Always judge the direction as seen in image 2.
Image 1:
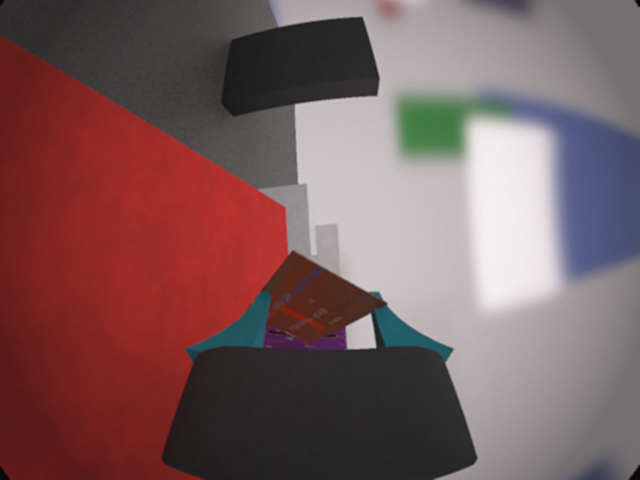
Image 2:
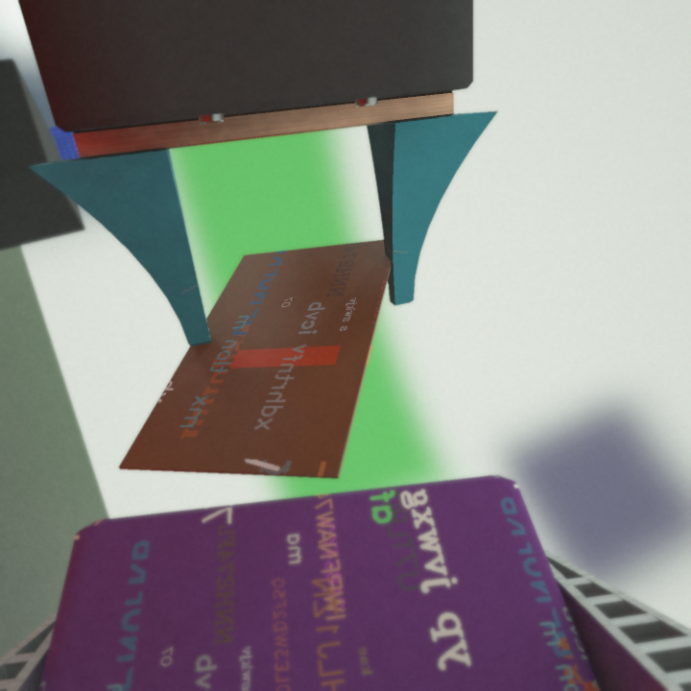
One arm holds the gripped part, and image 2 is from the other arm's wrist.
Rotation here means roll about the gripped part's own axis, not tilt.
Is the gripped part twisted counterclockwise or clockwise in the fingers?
counterclockwise
